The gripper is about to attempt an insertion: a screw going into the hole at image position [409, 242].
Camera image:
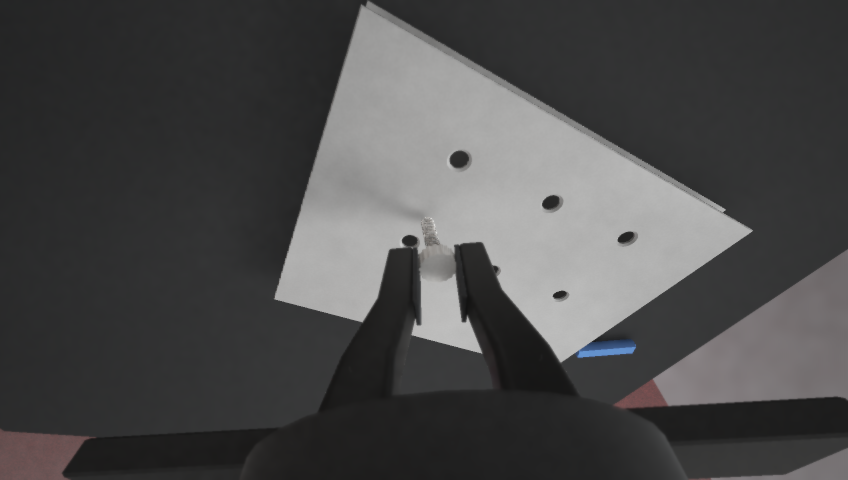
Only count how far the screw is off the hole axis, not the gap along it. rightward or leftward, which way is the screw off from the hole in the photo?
rightward

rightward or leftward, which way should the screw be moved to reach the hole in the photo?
leftward

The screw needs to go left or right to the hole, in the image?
Left

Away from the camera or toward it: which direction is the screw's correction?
Away from the camera.

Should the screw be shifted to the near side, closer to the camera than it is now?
No

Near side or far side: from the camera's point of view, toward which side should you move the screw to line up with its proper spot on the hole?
Far side

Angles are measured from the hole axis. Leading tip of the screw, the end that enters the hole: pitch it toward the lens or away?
Toward the lens

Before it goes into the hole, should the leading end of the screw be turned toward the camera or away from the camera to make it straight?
toward

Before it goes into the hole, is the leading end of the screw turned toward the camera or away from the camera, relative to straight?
away

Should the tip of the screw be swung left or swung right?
It should be swung right.

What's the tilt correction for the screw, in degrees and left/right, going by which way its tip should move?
6° right
